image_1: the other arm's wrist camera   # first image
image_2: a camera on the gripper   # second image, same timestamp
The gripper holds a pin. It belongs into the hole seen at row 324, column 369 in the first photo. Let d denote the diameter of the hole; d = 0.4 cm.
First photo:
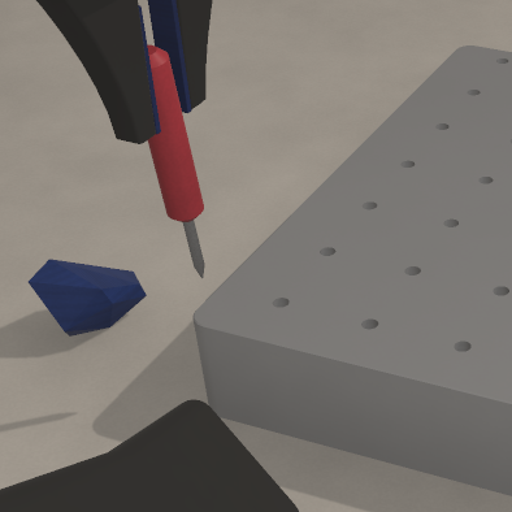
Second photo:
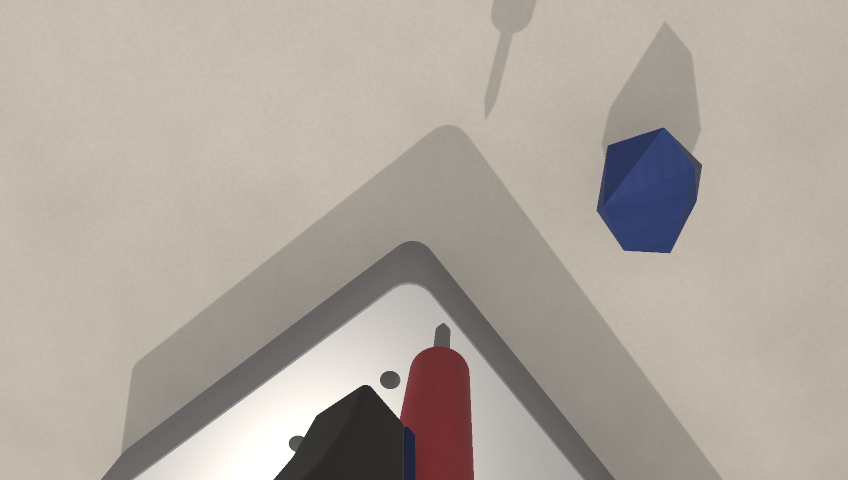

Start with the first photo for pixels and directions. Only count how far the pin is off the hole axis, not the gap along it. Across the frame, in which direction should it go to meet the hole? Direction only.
right
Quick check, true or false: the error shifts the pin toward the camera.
False
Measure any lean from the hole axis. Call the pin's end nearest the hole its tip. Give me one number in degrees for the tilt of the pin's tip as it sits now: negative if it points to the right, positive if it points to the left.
-3°
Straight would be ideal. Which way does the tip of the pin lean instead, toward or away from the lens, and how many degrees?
Away from the lens, 5°
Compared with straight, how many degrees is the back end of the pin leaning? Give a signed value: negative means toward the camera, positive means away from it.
-5°
